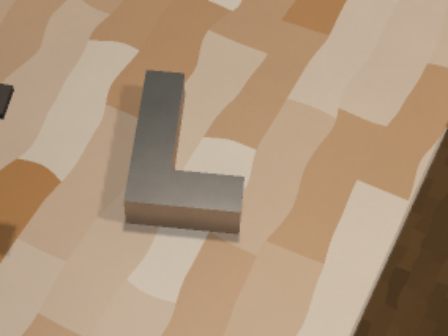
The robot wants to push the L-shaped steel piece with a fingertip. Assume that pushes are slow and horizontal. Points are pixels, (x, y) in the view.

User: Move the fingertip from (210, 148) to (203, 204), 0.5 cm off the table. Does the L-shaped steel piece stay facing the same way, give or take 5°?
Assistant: No
